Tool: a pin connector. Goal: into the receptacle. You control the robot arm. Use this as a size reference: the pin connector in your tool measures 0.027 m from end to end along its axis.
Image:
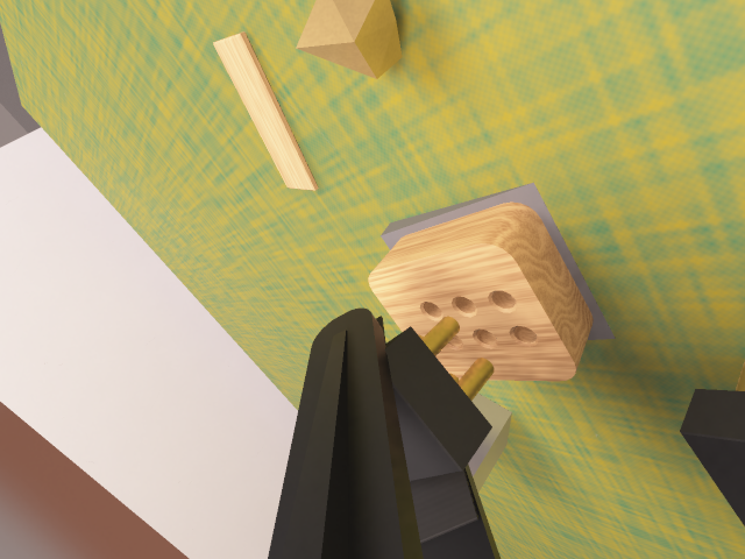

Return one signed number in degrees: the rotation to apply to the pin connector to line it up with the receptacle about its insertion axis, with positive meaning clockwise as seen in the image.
20

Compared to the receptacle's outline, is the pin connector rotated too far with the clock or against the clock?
against

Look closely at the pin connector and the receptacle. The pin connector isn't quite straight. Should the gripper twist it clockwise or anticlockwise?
clockwise

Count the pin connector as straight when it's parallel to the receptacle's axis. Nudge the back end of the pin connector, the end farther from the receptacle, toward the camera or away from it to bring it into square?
Away from it

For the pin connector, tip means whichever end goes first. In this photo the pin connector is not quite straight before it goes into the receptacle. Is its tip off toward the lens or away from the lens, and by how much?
Away from the lens, 8°

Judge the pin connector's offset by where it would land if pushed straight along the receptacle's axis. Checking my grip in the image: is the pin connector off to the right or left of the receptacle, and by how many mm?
Left, 3 mm

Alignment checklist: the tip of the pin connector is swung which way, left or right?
right

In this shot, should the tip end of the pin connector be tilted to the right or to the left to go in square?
It should be tilted to the left.

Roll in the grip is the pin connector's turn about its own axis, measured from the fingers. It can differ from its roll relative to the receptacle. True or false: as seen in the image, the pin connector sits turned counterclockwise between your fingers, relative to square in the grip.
True

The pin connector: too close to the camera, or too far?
Too close

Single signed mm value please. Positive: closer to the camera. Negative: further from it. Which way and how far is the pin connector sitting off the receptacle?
2
